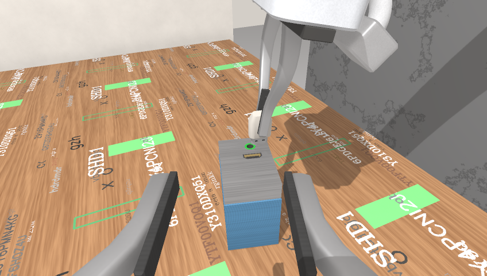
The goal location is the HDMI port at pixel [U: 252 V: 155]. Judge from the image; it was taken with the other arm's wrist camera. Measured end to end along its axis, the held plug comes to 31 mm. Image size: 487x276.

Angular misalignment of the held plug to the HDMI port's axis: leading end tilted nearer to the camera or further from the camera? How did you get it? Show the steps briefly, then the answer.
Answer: If it were straight, the held plug would be seen about 55° from end-on
It's seen about 48° from end-on
Its tail end leans 55 - 48 = 7° nearer to the camera, so its leading end points further from the camera
So: Further

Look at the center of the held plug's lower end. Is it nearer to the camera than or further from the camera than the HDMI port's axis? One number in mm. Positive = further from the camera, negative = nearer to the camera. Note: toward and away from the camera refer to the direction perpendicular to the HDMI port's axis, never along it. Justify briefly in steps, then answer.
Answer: Leading end at [259, 142], HDMI port at [252, 155]
Gap along the axis ≈ 12.0 mm
Pushed straight in, it lands at [259, 153]
Its miss has a component of 2.2 px further from the camera
Scale that way ≈ 0.71 px/mm
Offset = 2.2 / 0.71 = 3.1 mm
So: 3.1
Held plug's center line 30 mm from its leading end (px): [260, 113]
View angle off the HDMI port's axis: 52°
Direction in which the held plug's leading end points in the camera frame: [0.01, 0.74, 0.67]
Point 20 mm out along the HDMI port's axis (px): [252, 136]
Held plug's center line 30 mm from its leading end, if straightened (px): [259, 111]
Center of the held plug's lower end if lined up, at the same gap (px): [252, 144]
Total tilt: 8°
